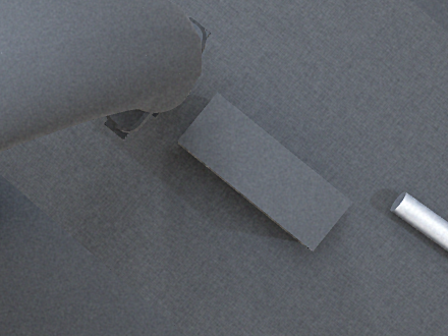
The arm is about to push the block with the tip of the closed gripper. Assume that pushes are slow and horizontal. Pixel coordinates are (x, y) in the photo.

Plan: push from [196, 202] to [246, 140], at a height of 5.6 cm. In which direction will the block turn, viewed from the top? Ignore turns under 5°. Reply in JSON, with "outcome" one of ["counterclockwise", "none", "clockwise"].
{"outcome": "clockwise"}

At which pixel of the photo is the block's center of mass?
[260, 171]

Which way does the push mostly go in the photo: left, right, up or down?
up
